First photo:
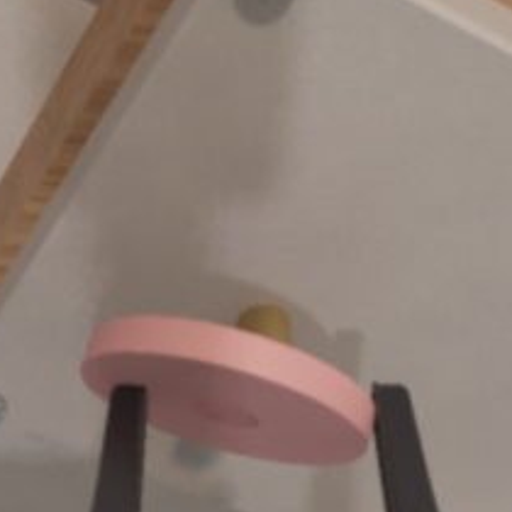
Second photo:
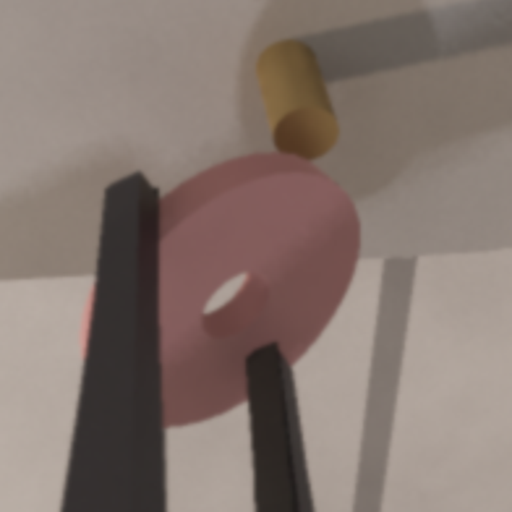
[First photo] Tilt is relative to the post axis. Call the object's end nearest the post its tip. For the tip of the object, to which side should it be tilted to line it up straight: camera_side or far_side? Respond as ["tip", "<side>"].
["tip", "far_side"]

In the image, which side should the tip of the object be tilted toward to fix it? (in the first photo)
Left

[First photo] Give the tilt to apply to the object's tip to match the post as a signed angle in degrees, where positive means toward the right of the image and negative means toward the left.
-16°

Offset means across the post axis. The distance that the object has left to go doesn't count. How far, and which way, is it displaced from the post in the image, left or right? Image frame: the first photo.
4.4 mm left

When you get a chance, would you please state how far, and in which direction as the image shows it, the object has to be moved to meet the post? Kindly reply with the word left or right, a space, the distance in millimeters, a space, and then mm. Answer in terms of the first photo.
right 4.4 mm

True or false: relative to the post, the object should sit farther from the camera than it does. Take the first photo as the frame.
True
